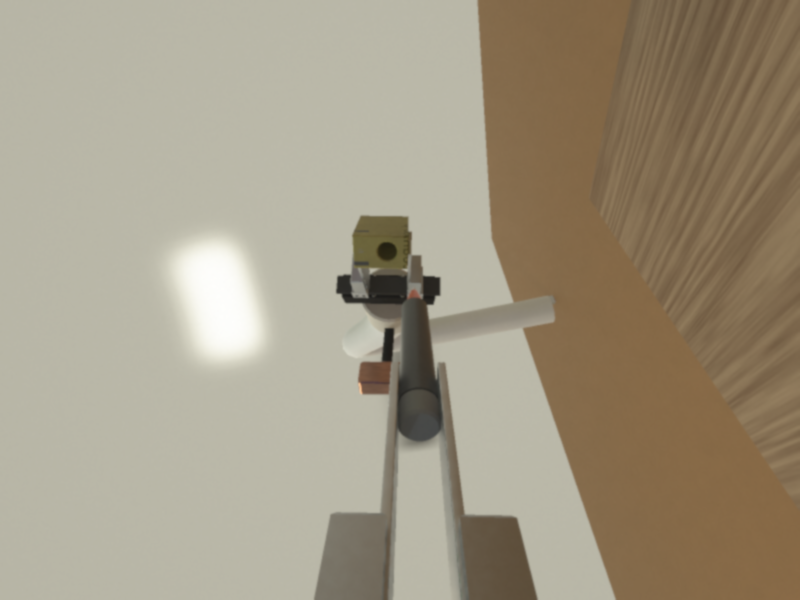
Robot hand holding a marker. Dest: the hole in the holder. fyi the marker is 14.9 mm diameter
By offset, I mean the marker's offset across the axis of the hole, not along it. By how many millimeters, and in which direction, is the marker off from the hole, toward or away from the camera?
2.7 mm toward the camera

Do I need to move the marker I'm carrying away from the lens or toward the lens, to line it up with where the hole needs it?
I need to move it away from the lens.

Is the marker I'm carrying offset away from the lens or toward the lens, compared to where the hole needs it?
It's offset toward the lens.

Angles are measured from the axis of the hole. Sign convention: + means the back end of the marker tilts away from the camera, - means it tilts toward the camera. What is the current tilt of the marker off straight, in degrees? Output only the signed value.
-4.4

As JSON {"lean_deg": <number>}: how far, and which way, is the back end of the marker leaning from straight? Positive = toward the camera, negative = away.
{"lean_deg": 4.4}

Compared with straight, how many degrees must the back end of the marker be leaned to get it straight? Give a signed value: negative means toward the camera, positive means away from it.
+4.4°

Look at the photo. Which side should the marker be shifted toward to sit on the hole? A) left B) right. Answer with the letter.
A

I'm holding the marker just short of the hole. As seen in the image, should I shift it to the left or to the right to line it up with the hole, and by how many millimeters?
To the left, 20.8 mm
